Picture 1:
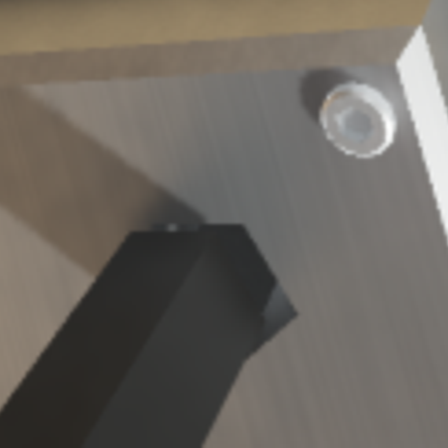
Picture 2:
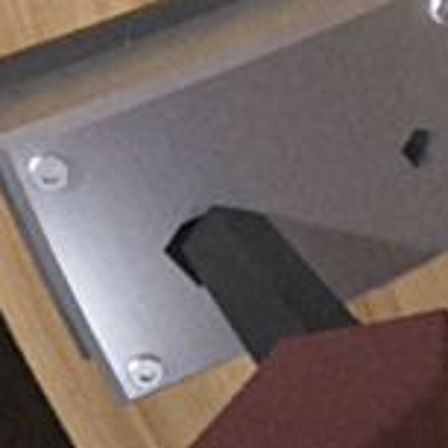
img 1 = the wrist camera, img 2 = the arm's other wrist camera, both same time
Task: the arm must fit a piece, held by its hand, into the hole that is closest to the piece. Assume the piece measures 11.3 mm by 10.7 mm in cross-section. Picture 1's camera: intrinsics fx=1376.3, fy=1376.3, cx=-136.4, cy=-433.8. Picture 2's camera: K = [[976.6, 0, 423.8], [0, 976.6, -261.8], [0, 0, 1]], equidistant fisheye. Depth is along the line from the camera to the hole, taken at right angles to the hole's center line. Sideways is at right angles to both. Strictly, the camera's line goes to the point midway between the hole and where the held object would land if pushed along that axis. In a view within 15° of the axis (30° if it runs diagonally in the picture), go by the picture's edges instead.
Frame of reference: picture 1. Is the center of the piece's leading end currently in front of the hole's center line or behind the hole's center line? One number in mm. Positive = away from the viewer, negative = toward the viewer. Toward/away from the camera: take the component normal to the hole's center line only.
+1
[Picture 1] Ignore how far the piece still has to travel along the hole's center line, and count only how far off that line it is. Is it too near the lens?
No
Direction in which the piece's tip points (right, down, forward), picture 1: [0.52, -0.08, 0.85]
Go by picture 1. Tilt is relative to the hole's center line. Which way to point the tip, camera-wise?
Toward the camera.
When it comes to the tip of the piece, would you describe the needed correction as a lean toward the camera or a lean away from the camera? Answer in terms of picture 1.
Toward
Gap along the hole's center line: 0 mm
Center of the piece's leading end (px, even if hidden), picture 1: [191, 288]
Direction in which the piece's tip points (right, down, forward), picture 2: [-0.47, 0.04, 0.88]
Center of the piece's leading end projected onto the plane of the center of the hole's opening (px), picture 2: [225, 239]
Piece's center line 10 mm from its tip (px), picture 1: [146, 362]
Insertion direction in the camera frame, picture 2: [-0.46, 0.09, 0.89]
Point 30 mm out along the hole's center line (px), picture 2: [294, 357]
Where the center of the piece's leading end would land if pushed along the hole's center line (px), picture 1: [192, 286]
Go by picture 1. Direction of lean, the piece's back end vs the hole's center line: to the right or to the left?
Left
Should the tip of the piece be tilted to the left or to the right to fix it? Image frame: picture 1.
The tip should be tilted to the left.
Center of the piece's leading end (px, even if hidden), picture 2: [226, 240]
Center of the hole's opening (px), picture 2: [211, 245]
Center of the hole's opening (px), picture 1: [215, 287]
